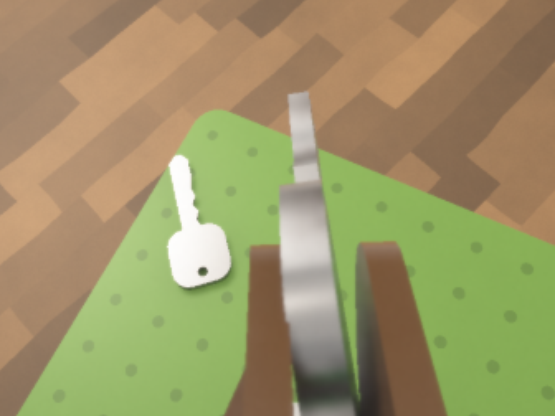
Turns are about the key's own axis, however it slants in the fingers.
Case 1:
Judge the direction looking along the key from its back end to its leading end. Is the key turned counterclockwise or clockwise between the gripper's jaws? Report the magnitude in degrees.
counterclockwise, 7 deg

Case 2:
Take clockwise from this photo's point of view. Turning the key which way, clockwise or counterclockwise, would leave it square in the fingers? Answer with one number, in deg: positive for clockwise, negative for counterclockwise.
+7

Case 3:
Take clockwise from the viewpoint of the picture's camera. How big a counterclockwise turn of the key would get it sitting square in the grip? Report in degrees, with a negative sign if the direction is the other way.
-7

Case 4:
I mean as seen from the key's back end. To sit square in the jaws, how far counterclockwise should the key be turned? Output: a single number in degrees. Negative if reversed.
-7
